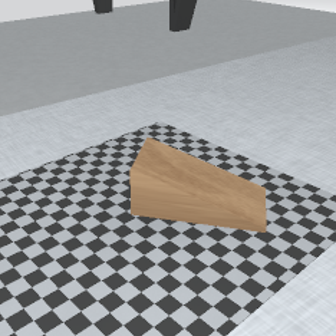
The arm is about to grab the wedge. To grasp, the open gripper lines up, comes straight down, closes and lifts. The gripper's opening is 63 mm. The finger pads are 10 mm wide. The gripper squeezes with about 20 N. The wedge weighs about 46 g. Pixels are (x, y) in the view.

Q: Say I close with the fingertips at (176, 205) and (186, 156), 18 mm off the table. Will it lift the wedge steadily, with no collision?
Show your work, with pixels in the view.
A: Way in: clear.
The fingers overlap it by 7 mm from their tips.
Width at the pads: 47 mm
Once gripped, the pads press on it head-on.
Weight: about 46 g
Center of mass: (183, 186), 2 mm horizontally from the middle of where it's gripped
The pads can hold that.
Answer: Yes
